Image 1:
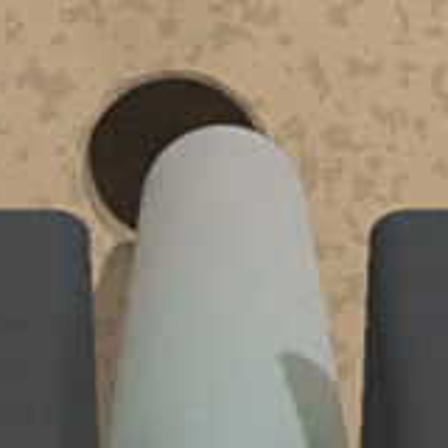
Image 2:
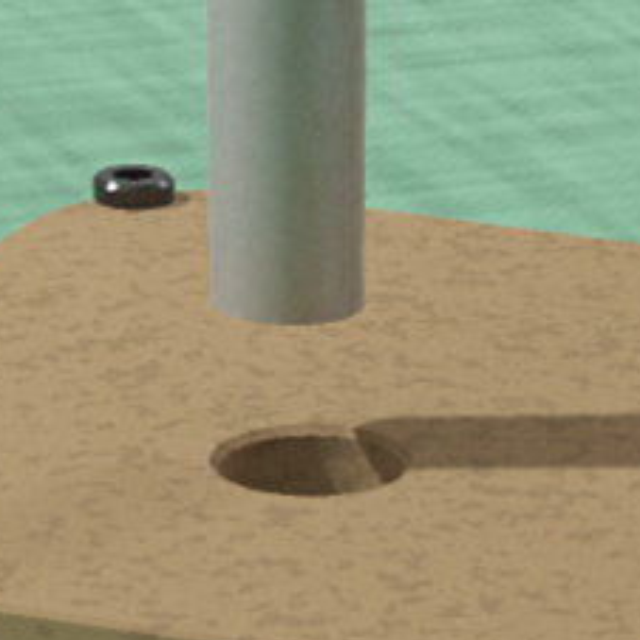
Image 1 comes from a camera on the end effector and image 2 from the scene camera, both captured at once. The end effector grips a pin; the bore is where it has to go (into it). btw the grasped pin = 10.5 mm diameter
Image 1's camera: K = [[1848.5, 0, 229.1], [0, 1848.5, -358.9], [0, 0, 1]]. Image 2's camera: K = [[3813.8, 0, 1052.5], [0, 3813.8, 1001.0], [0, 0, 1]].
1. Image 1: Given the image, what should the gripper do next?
Shift the pin 3.5 mm left. Then slide it straight in.
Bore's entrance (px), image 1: [173, 171]
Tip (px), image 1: [223, 208]
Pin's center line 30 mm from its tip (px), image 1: [226, 385]
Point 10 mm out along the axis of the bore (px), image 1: [169, 207]
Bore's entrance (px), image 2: [311, 459]
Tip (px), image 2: [287, 301]
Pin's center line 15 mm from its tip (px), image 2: [286, 86]
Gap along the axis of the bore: 10.4 mm
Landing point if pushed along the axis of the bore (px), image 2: [292, 442]
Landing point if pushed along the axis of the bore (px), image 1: [223, 171]
